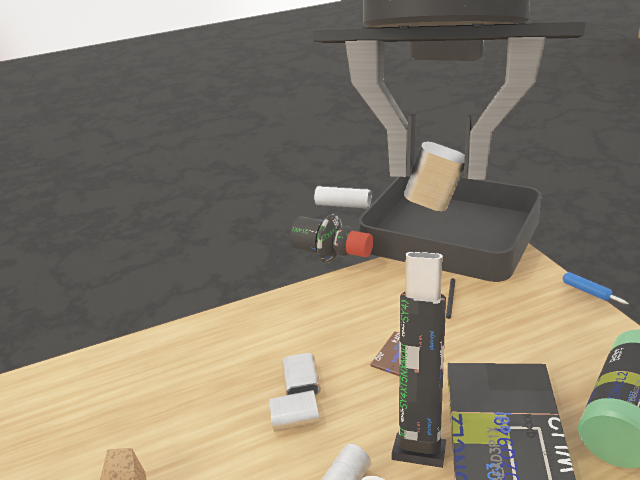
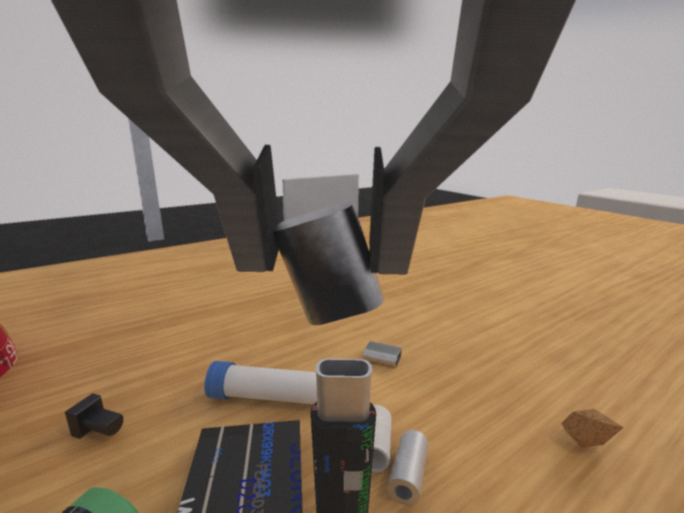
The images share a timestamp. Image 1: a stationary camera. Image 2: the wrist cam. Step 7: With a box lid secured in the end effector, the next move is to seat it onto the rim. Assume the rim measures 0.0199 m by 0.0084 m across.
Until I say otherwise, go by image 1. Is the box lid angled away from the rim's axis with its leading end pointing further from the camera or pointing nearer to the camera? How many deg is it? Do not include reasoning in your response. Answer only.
16° further

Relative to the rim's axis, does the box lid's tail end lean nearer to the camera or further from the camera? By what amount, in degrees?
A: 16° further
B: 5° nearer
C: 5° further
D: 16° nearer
D

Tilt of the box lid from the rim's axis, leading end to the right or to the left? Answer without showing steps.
left

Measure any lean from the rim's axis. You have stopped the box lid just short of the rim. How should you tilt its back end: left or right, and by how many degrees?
Left, 17°

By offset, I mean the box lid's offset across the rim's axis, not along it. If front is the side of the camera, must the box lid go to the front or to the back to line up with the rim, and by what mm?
To the front, 4.1 mm.

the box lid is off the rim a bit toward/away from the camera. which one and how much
away, 4.1 mm

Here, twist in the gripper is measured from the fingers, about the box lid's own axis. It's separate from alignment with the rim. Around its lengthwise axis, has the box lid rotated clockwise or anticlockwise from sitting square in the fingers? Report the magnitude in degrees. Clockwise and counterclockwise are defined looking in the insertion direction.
2° clockwise
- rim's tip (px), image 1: [424, 255]
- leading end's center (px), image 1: [425, 200]
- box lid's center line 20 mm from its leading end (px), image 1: [437, 169]
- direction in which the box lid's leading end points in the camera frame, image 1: [-0.23, 0.77, 0.60]
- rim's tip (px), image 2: [343, 367]
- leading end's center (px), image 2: [346, 309]
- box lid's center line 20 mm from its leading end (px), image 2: [324, 249]
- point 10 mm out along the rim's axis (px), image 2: [344, 347]
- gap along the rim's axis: 29.9 mm
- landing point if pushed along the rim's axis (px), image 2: [345, 376]
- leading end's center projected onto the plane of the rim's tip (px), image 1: [424, 252]

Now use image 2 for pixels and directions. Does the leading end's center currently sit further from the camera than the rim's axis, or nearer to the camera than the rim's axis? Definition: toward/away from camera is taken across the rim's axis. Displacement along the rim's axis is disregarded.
nearer

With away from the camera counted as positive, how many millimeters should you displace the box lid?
4.0 mm

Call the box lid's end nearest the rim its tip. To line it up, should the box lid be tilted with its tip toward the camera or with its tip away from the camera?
Tilt it 14° with its tip away from the camera.

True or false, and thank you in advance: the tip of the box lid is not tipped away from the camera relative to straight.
True
